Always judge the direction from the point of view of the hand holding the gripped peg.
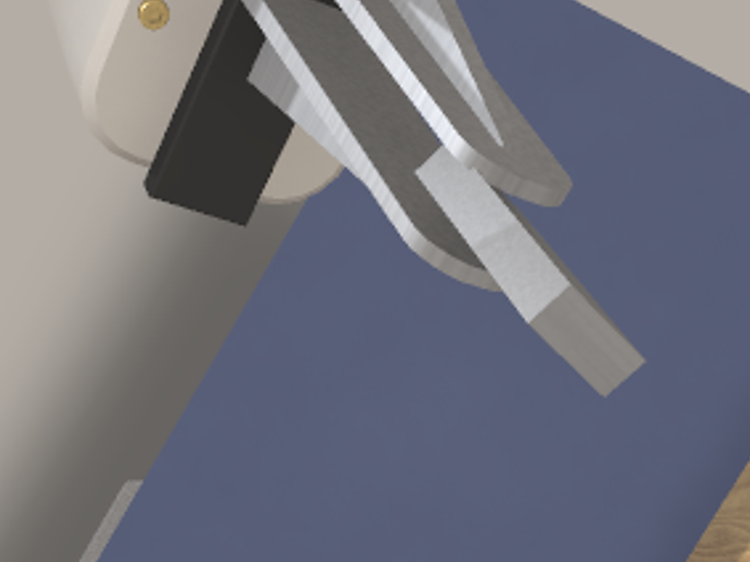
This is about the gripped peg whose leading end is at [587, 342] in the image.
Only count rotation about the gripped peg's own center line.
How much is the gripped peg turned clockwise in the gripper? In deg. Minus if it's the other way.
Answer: -22
